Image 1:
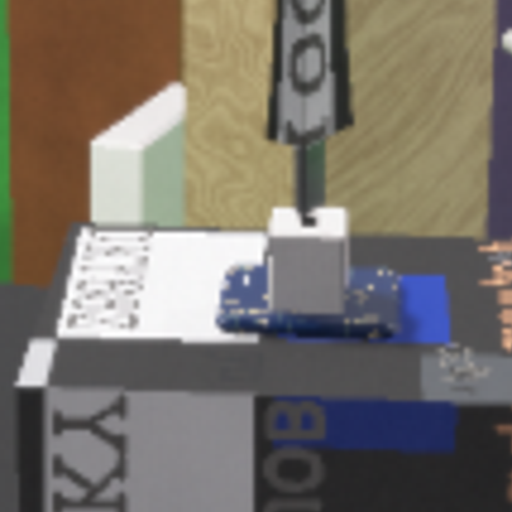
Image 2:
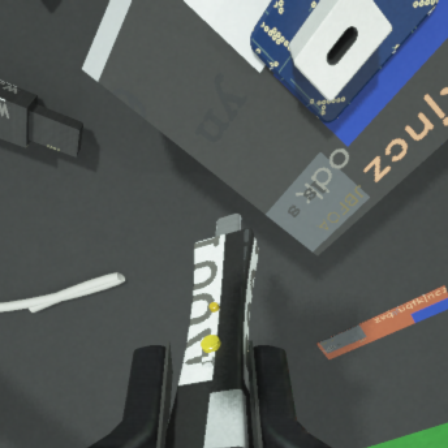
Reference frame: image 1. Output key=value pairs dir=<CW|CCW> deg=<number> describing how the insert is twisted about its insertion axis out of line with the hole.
dir=CW deg=32
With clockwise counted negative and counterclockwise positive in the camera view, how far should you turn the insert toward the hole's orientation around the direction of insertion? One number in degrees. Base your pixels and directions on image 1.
+32°
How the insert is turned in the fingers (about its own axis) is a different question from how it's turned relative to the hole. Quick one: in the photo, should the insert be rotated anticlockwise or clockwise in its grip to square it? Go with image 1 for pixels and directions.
It should be rotated clockwise in its grip.
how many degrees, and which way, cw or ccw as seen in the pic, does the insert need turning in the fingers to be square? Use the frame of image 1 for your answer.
21° cw
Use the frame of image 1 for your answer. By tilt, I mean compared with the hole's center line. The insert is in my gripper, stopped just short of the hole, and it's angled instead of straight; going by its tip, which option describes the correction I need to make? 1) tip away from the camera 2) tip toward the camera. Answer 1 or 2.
2
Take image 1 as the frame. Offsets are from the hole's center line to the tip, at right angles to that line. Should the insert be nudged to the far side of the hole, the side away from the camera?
Yes
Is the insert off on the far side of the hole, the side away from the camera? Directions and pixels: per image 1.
No
